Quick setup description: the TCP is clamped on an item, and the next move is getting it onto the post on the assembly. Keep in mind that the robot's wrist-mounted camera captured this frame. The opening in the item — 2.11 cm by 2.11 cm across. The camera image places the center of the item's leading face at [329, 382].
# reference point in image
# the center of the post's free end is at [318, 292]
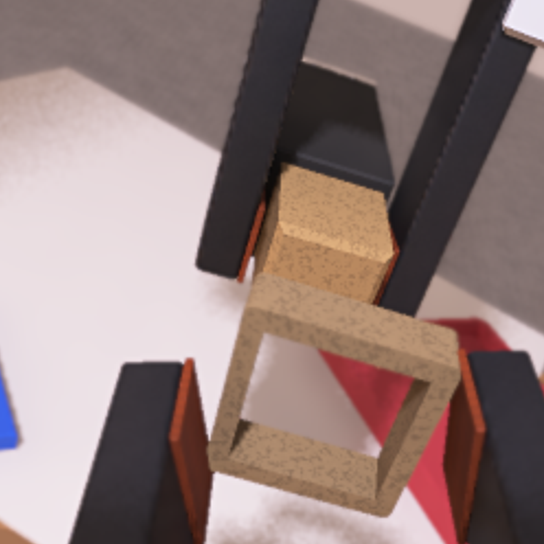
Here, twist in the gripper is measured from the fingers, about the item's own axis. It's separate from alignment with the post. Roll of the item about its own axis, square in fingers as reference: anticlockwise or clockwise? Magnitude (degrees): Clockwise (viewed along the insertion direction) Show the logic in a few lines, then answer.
Across its leading end, its midline runs from [234, 354] to [422, 409]
Square in the fingers, that would run from [232, 379] to [429, 385]
So it's rolled about 18° clockwise
Answer: 18° clockwise

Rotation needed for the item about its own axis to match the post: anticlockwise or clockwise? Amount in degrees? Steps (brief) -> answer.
Across its leading end, its midline runs from [234, 354] to [422, 409]
Matched to the post, that would run from [235, 352] to [421, 412]
So it's rolled about 2° anticlockwise
Answer: 2° clockwise

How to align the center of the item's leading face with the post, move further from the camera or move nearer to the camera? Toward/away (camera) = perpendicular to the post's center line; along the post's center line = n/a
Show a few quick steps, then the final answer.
Leading end at [329, 382], post at [318, 292]
Gap along the axis ≈ 31.0 mm
Pushed straight on, it lands at [325, 266]
Its miss has a component of 25.7 px nearer to the camera
Scale that way ≈ 5.06 px/mm
Offset = 25.7 / 5.06 = 5.1 mm
Answer: Further

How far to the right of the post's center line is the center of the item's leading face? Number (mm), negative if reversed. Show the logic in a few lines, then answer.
Leading end at [329, 382], post at [318, 292]
Gap along the axis ≈ 31.0 mm
Pushed straight on, it lands at [325, 266]
Its miss has a component of 7.7 px to the right
Scale that way ≈ 5.85 px/mm
Offset = 7.7 / 5.85 = 1.3 mm
Answer: 1.3

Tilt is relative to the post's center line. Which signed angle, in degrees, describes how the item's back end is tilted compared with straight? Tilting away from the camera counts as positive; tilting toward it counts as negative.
-4°

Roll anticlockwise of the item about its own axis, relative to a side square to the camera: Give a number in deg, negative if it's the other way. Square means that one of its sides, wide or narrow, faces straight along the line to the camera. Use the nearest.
-10

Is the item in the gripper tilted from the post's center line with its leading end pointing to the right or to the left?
Right

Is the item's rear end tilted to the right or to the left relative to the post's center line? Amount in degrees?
6° left

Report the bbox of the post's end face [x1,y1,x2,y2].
[256, 234, 384, 343]

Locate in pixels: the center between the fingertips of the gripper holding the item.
[326, 414]

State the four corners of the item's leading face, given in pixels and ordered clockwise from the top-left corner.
[257, 268], [460, 331], [389, 477], [215, 427]

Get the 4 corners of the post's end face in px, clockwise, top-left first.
[283, 234], [384, 262], [349, 343], [256, 319]

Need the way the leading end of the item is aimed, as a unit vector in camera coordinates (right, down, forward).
[0.09, -0.61, 0.79]

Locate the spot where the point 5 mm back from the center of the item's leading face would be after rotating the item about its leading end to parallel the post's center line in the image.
[330, 406]
